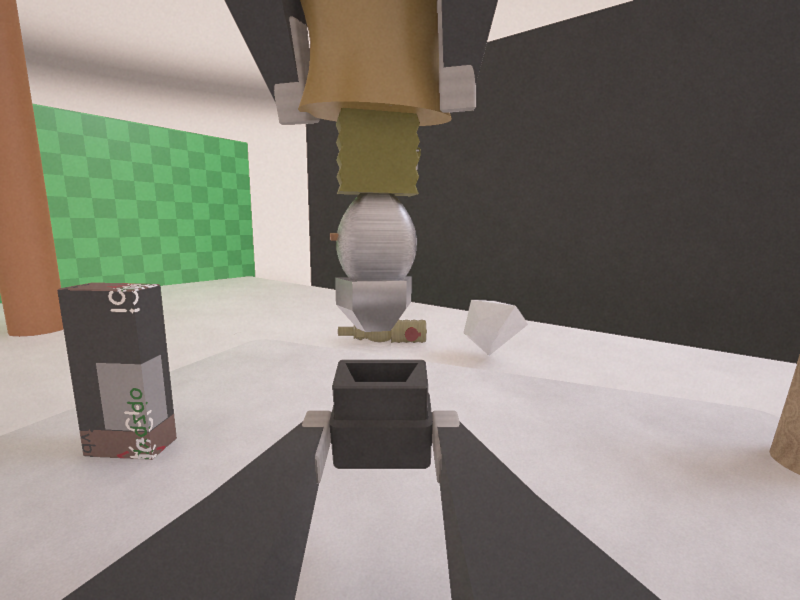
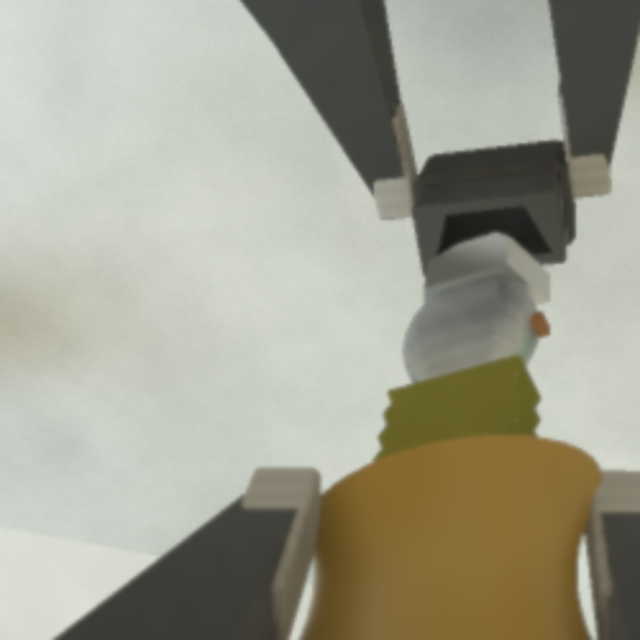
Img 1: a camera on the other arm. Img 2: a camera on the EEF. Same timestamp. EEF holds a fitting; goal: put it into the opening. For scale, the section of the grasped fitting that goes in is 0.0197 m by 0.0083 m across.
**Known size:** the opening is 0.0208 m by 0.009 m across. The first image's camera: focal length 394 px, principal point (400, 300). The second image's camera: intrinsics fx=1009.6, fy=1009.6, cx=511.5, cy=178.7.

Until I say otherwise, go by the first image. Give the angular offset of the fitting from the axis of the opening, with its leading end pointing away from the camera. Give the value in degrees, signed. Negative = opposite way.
-13
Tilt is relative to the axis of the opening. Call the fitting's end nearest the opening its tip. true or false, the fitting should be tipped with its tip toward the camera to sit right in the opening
false
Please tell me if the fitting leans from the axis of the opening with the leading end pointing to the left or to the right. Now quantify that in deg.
Left, 2 deg
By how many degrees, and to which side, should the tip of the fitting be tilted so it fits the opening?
2° to the right
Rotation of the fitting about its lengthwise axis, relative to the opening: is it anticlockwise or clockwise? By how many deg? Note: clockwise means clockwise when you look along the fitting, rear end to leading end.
Anticlockwise, 13 deg
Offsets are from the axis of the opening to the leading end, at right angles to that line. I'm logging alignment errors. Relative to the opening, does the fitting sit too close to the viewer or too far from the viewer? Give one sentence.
It sits too close to the viewer.
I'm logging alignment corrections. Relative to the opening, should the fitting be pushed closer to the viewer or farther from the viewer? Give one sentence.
It should be pushed farther from the viewer.
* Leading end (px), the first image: (376, 329)
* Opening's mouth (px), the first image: (381, 372)
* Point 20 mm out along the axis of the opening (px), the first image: (379, 305)
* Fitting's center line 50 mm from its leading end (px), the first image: (377, 117)
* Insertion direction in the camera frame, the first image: [0.00, 0.92, 0.40]
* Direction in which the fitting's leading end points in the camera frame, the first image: [-0.01, 0.98, 0.18]
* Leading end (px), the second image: (481, 248)
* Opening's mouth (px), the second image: (488, 235)
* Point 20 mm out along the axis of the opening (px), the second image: (477, 281)
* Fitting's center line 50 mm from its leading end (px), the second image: (451, 499)
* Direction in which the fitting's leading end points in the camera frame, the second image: [0.04, -0.51, 0.86]
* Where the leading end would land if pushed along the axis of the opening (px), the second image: (489, 216)
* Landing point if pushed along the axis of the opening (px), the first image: (378, 379)
